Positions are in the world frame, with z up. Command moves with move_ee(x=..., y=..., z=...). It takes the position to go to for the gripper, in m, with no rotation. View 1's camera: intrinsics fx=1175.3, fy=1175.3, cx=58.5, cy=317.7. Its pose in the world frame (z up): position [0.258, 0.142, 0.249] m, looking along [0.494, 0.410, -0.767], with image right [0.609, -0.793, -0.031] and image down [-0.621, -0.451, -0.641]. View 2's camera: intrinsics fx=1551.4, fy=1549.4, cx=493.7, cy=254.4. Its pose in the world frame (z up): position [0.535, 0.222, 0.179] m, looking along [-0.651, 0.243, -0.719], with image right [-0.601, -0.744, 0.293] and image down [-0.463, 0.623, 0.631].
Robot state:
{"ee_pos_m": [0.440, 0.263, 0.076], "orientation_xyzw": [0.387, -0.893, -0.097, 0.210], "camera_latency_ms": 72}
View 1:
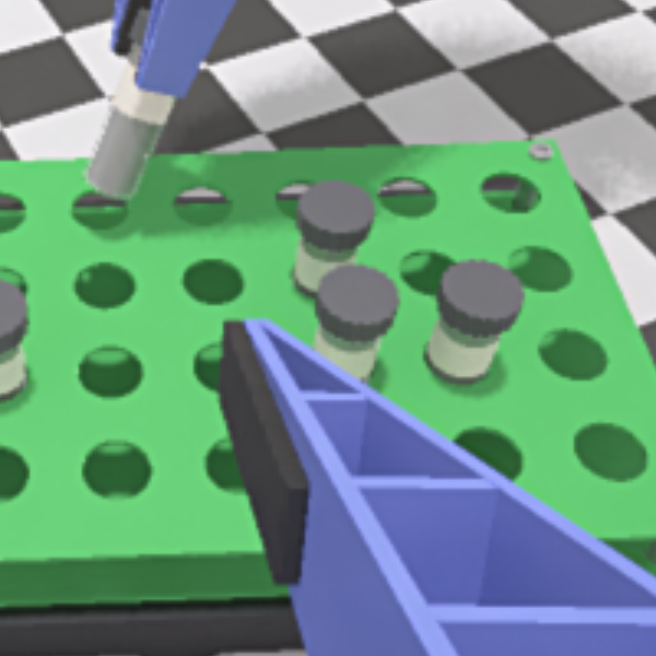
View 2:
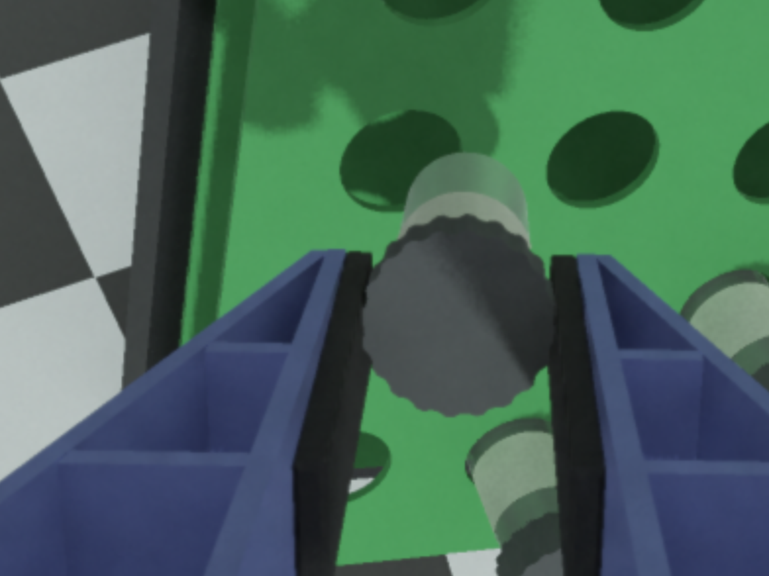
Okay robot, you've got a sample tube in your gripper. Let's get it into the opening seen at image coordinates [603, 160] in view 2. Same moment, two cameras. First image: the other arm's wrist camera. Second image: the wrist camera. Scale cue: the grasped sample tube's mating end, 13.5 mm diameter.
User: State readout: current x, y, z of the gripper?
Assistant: [0.440, 0.263, 0.076]

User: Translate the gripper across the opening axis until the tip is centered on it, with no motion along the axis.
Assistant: move_ee(x=0.422, y=0.251, z=0.076)
